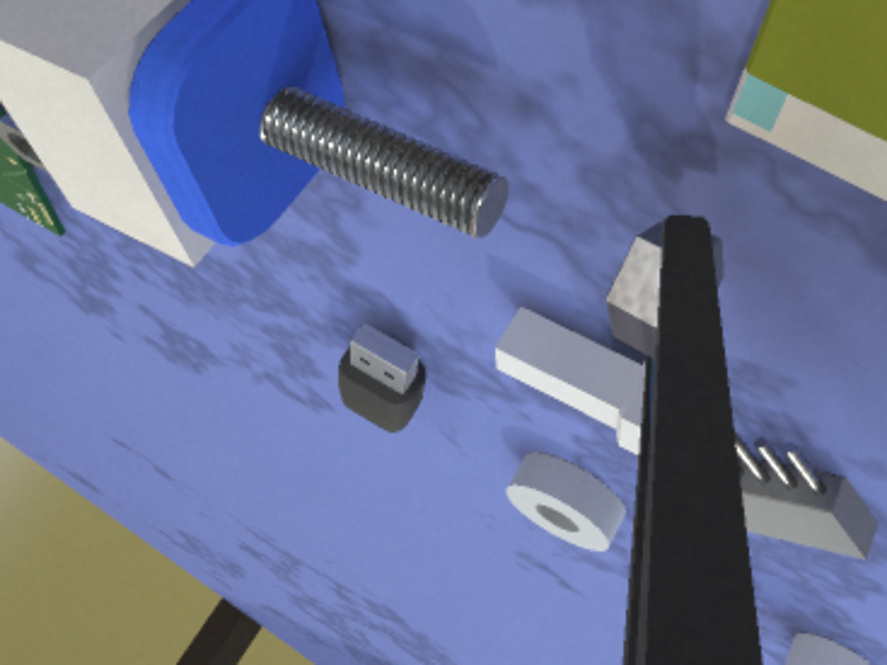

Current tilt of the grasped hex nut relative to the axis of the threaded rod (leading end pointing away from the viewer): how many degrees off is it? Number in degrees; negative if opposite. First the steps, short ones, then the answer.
Leading end at (640, 273)
10 mm back along its center line: (717, 314)
If it were straight, that would be at (723, 309)
The difference has a component of 2.1 px toward the viewer
At about 1.24 px/mm, that's 2.1 / 1.24 = 1.7 mm
Its tail end leans asin(1.7 / 10) = 10° that way, so its leading end points away from the viewer
=> 10

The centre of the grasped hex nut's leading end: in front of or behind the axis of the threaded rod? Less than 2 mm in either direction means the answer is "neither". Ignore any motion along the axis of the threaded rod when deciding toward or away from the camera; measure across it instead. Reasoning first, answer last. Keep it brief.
Leading end at (640, 273), threaded rod at (492, 208)
Gap along the axis ≈ 19.1 mm
Pushed straight on, it lands at (492, 208)
Its miss has a component of 0.2 px away from the viewer
Scale that way ≈ 2.99 px/mm
Offset = 0.2 / 2.99 = 0.1 mm
=> neither

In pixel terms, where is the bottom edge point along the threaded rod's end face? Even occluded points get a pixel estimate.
(478, 239)

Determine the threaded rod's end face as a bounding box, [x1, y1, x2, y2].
[474, 177, 510, 239]

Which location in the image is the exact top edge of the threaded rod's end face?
(506, 177)

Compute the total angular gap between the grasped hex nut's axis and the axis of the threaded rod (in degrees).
10 degrees
